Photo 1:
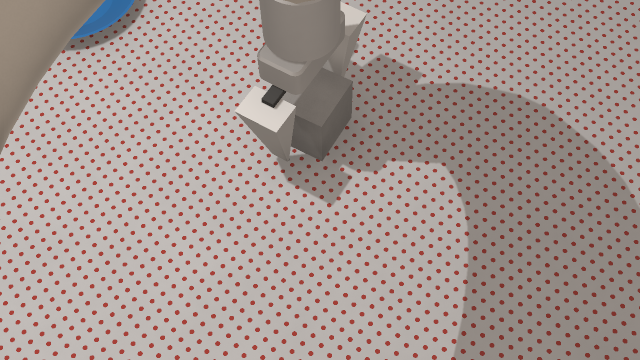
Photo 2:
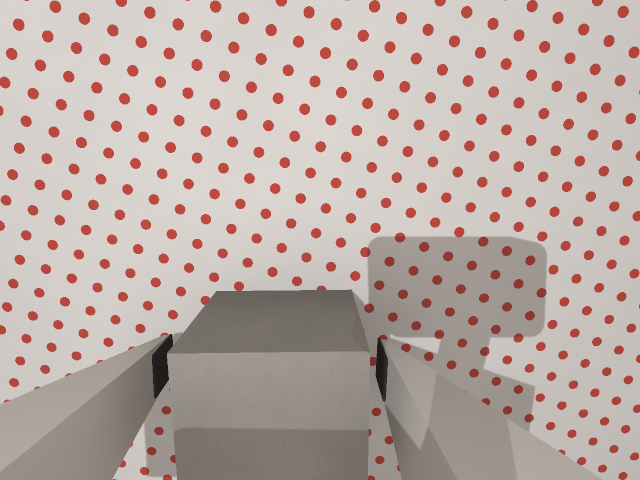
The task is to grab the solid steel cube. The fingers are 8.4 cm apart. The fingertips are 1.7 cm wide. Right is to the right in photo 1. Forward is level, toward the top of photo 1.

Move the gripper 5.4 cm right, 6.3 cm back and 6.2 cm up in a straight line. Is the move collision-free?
No.
